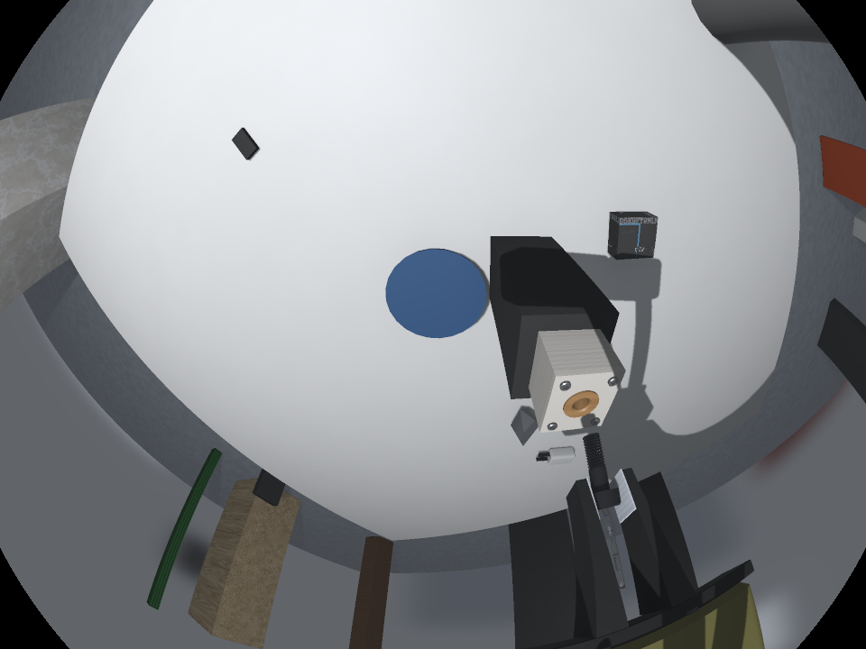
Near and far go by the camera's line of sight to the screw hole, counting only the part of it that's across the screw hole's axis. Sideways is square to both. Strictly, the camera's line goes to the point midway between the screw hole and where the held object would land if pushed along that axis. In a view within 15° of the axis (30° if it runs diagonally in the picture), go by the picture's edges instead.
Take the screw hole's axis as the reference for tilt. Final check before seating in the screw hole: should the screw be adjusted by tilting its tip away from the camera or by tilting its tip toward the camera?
It should be adjusted by tilting its tip 15° away from the camera.

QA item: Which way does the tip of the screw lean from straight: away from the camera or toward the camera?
The tip leans 15° toward the camera.

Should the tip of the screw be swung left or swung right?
It should be swung left.

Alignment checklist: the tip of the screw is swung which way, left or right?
right

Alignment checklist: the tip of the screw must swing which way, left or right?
left

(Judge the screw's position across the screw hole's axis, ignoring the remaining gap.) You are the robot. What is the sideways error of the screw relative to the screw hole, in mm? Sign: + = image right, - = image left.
-1 mm

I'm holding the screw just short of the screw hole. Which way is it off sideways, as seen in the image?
Left.
